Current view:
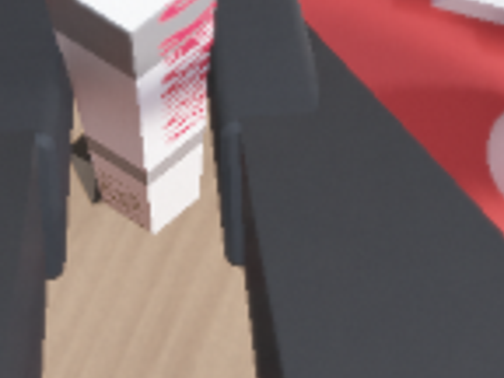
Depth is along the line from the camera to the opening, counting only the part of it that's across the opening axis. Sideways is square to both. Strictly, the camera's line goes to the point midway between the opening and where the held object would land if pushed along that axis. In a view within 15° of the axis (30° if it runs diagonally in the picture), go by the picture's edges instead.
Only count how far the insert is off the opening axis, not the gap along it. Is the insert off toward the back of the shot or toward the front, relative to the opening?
Toward the front
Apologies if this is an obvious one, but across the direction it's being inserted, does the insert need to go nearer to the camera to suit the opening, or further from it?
further
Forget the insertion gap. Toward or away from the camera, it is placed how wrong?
Too much toward the camera
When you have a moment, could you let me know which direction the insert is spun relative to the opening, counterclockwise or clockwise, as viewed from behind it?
Counterclockwise
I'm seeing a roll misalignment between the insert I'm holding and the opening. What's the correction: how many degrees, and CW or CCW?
28° CW
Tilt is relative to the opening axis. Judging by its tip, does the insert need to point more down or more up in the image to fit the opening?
up
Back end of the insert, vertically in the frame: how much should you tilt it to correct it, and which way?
9°, down
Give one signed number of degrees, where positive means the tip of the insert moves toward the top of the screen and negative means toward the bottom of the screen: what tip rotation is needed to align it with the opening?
9
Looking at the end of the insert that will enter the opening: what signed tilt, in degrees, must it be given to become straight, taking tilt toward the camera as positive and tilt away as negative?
19°
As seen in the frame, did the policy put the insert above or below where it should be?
Below
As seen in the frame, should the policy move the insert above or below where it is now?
Above
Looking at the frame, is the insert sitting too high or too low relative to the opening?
Too low
